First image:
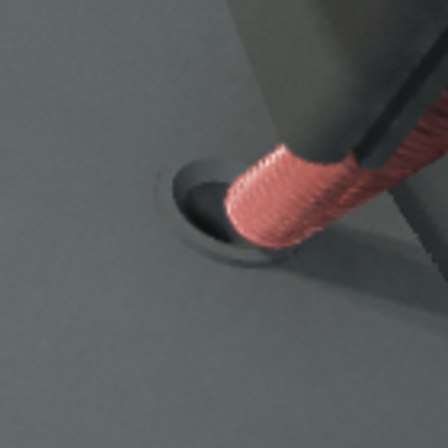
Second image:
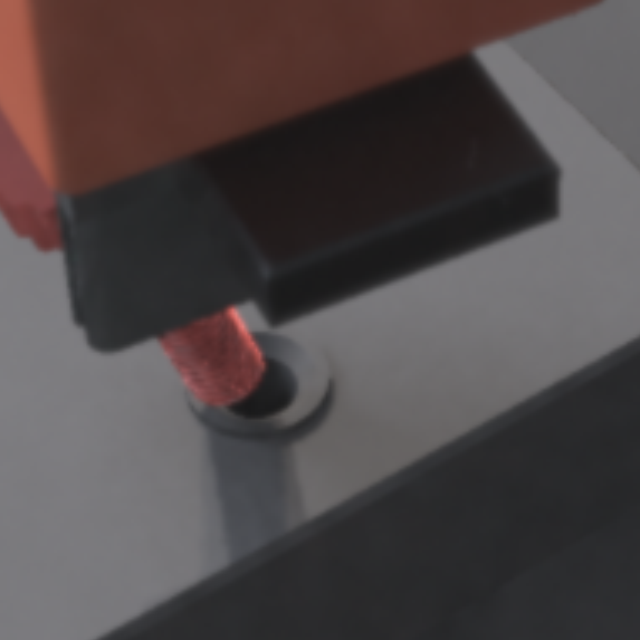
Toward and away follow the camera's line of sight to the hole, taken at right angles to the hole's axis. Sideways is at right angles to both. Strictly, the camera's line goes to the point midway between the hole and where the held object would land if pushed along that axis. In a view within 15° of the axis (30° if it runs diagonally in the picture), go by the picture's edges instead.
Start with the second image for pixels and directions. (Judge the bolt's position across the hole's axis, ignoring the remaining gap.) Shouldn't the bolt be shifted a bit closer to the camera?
No
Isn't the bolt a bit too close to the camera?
Yes
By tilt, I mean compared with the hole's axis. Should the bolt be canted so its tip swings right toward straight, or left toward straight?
Left
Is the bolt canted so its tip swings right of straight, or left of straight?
Right
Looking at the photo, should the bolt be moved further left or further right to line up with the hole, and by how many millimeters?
Further right, 3.0 mm
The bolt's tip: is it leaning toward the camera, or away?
away
